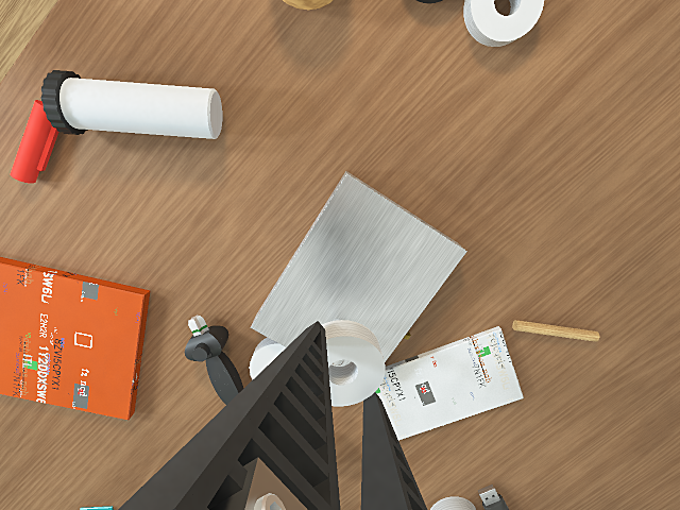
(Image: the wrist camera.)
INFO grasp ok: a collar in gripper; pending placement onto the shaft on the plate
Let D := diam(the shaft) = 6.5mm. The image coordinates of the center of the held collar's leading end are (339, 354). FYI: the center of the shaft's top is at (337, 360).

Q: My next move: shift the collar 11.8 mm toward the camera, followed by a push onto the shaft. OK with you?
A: No. That move goes the wrong way. Swing the collar's rear end 5° left and 7° toward the camera, pivoting on its leading end. Shift the collar 11.8 mm away from the camera. Then guide it straight on.
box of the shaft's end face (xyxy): [332, 355, 342, 365]
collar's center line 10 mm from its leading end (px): (341, 368)
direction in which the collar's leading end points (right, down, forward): [-0.09, -0.39, 0.92]
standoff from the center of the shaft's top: 15.1 mm
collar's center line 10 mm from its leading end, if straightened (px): (340, 366)
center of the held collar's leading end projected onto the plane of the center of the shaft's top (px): (339, 339)
